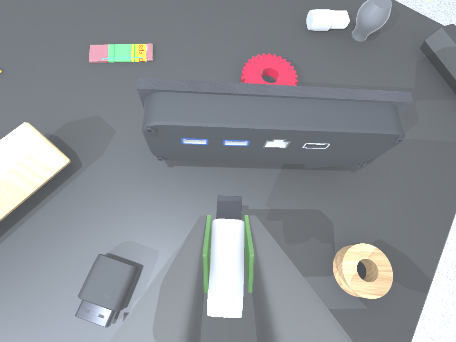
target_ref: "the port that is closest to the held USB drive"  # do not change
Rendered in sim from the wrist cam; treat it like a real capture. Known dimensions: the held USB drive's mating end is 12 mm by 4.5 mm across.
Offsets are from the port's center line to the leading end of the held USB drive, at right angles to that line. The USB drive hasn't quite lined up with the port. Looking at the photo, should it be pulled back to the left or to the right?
It should be pulled back to the right.

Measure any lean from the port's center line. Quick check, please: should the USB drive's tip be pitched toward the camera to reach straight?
Yes

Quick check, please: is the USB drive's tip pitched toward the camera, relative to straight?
No

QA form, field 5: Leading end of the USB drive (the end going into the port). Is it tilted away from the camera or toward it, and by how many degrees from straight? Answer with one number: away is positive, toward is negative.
3°

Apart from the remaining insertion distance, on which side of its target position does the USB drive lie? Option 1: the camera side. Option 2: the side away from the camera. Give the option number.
1

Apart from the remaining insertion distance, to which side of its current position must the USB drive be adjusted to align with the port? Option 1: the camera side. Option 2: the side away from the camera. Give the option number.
2

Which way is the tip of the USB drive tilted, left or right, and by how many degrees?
Right, 3 degrees

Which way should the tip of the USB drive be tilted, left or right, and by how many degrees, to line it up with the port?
Left, 3 degrees

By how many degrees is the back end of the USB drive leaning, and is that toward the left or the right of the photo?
3°, toward the left.
